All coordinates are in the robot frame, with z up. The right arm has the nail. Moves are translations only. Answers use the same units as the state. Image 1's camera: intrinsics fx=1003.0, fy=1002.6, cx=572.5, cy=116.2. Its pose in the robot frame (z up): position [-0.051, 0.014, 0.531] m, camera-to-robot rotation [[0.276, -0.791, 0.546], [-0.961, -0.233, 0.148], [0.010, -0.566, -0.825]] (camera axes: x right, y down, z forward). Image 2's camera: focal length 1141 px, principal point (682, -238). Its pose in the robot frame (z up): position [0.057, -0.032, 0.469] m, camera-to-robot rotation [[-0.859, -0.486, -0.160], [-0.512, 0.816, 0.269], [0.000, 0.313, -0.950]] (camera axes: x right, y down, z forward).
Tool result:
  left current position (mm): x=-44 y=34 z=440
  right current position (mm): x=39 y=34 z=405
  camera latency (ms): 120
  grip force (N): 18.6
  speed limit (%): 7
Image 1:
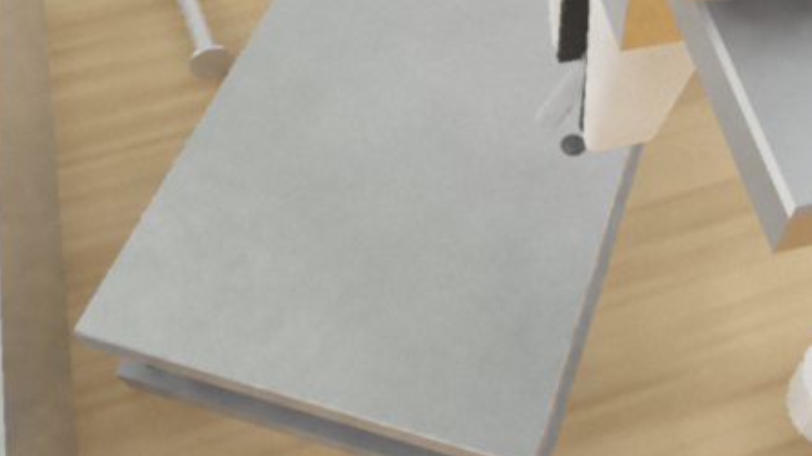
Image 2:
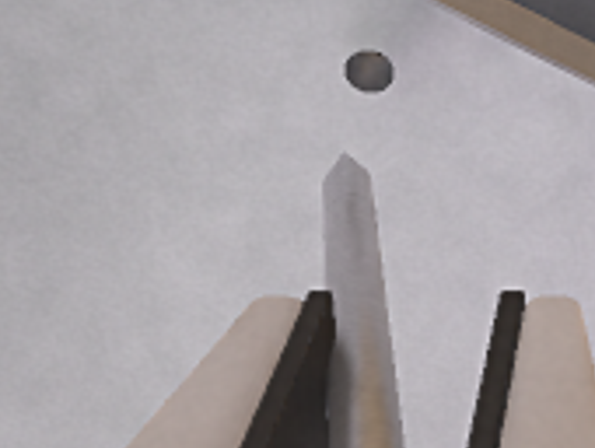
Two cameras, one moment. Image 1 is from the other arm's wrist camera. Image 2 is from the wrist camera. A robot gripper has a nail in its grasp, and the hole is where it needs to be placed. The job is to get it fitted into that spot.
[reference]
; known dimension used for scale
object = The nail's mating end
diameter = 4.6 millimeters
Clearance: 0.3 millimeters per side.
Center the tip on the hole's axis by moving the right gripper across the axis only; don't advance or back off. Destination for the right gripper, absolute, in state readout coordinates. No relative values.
x=41 y=28 z=405
